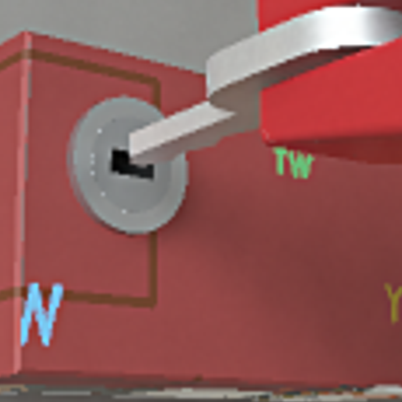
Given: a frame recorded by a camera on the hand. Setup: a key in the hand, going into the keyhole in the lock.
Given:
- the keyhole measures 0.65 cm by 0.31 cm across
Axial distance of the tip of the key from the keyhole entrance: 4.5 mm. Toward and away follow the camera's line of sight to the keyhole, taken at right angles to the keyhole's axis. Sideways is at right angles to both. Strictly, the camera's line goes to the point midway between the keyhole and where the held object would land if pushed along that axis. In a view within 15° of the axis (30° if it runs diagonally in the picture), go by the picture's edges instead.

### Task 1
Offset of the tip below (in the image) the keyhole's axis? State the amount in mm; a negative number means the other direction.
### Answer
-1.0
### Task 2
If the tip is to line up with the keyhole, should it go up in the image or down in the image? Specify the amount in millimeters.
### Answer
1.0 mm down
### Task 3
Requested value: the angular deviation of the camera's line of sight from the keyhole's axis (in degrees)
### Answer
38
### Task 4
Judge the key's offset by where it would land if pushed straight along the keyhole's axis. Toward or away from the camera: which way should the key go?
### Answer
Away from the camera
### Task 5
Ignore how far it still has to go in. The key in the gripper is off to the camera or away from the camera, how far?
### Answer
To the camera, 2.5 mm.
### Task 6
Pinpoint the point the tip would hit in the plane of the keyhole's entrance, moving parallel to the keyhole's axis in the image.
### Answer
(114, 161)
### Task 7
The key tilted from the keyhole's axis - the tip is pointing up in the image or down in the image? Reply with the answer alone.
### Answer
Down
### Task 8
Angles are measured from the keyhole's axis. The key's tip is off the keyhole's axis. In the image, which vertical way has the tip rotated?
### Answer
Down
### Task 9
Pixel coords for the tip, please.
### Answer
(136, 154)
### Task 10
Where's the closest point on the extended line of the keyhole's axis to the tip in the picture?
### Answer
(154, 156)
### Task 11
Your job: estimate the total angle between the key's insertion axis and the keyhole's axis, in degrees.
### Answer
2
